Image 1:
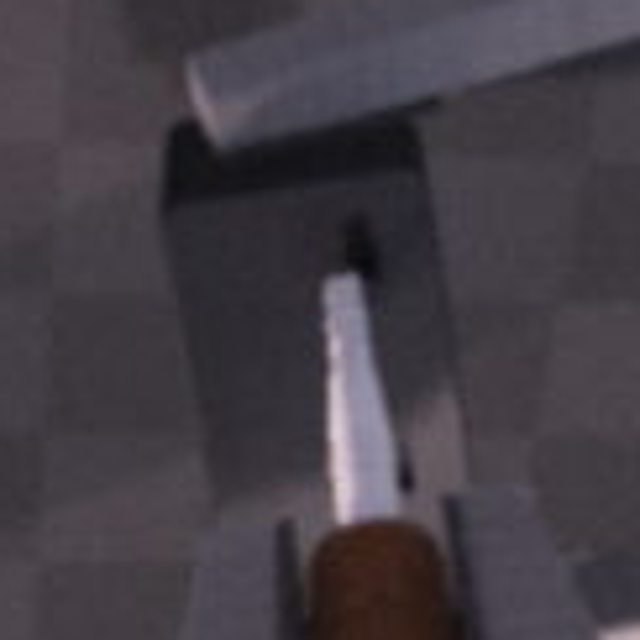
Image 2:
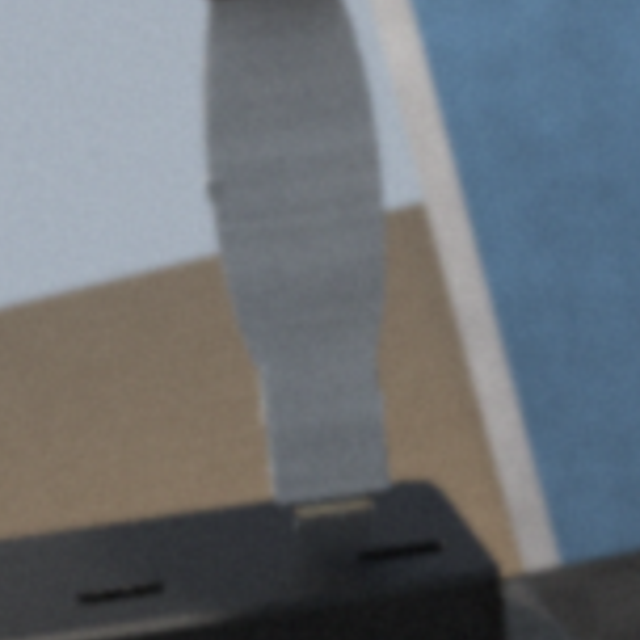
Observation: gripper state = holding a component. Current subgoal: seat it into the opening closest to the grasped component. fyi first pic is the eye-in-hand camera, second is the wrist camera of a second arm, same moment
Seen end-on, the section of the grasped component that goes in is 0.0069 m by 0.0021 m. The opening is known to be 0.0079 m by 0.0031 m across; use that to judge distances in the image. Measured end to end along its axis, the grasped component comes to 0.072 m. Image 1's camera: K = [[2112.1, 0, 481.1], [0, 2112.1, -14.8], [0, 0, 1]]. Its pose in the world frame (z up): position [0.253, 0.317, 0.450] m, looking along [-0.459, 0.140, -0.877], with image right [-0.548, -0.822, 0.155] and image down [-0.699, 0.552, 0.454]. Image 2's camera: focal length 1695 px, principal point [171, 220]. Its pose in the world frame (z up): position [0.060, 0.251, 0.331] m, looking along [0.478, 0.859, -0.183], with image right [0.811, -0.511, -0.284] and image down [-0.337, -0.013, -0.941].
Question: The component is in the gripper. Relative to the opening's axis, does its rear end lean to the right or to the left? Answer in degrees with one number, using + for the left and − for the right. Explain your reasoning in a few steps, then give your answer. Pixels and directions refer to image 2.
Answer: Tip at [337, 542]
30 mm back along its center line: [300, 222]
If it were straight, that would be at [300, 222]
The difference has a component of 0.0 px to the left
At about 11.25 px/mm, that's 0.0 / 11.25 = 0.0 mm
Its rear end leans asin(0.0 / 30) = 0° that way
Answer: 0
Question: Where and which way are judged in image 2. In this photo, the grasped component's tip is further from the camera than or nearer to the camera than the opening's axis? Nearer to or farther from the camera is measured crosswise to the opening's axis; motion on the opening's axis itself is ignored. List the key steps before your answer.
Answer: Image 2: tip at [337, 542], opening at [400, 551]
Image 1: tip at [345, 302], opening at [361, 249]
Let g be the gap along the axis, d the offset away from image 2's camera, and s the offset to the right in image 2
s ≈ -5.6 mm
In image 2 it looks 1.3 mm out along the axis: 0.94 g + 0.35 d + 0.01 s = 1.3
In image 1 it looks -2.4 mm across the axis (right is positive): -0.99 d + 0.13 s = -2.4
Solving: g = 0.8 mm, d = 1.7 mm
Answer: Further
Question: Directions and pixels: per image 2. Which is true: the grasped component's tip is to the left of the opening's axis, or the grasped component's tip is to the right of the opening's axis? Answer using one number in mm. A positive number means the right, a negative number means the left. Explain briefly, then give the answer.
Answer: Tip at [337, 542], opening at [400, 551]
Gap along the axis ≈ 0.8 mm
Pushed straight in, it lands at [338, 550]
Its miss has a component of 61.5 px to the left
Scale that way ≈ 11.01 px/mm
Offset = 61.5 / 11.01 = 5.6 mm
Answer: -5.6
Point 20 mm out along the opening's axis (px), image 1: [374, 339]
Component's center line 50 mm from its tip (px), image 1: [376, 578]
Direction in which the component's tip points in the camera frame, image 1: [-0.11, -0.31, 0.94]
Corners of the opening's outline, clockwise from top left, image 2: [354, 552], [439, 539], [447, 551], [360, 563]
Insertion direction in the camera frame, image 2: [0.13, 0.98, 0.15]
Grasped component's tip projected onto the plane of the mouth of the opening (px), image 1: [344, 298]
